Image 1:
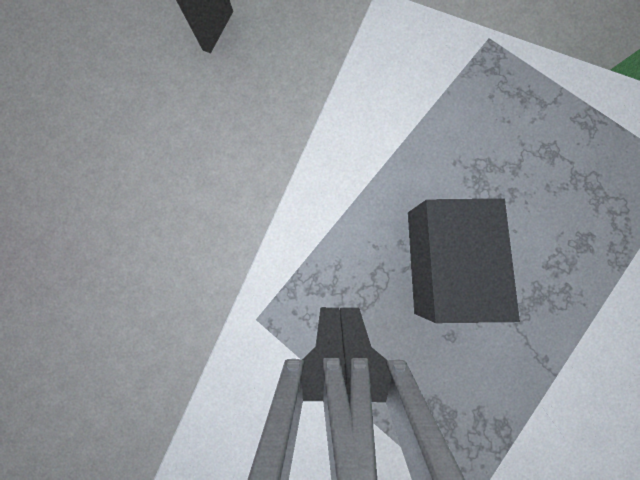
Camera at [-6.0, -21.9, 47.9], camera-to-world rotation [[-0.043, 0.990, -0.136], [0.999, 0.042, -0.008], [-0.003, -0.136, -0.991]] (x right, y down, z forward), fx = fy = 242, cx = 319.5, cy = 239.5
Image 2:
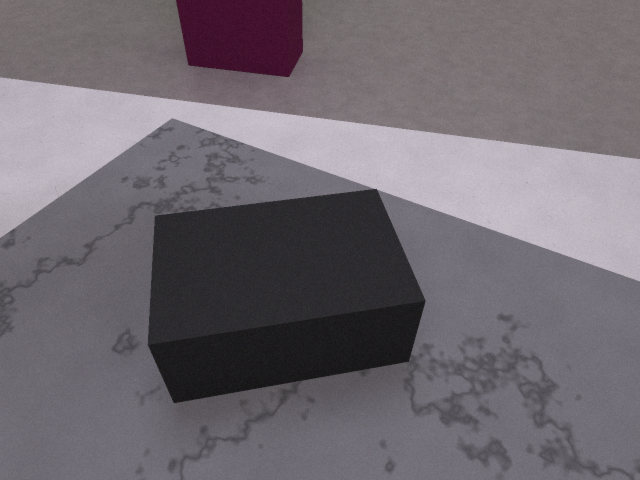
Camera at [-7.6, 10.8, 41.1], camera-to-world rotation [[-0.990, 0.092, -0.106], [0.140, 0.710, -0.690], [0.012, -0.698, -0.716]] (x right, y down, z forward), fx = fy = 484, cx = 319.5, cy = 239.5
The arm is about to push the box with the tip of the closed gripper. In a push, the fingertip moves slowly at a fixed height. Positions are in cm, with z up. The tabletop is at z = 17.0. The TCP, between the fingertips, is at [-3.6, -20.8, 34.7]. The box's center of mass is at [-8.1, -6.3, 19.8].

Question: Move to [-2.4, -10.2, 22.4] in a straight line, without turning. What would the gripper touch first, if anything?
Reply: The box
